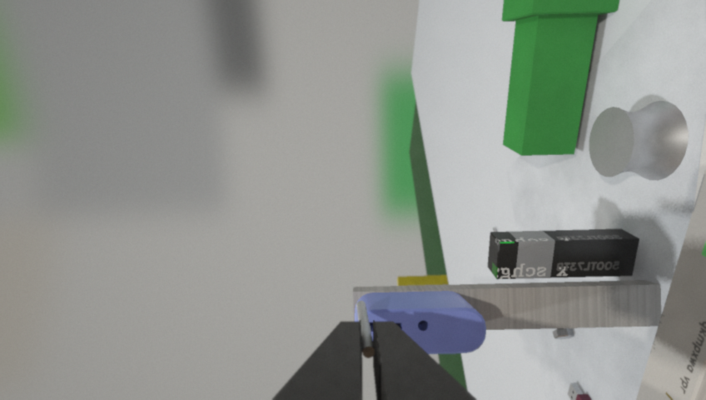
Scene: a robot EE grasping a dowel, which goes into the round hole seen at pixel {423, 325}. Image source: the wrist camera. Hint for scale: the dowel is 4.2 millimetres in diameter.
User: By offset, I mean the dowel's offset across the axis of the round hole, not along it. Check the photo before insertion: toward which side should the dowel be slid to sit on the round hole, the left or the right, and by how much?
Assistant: The right, 24.0 mm
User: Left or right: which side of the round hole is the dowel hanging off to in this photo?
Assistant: left
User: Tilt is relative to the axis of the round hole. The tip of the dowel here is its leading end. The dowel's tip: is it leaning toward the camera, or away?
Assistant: toward
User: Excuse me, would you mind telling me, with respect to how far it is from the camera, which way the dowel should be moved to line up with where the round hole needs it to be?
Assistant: Farther from the camera
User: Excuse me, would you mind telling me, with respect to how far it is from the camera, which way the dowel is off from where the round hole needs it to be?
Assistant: Too near the camera
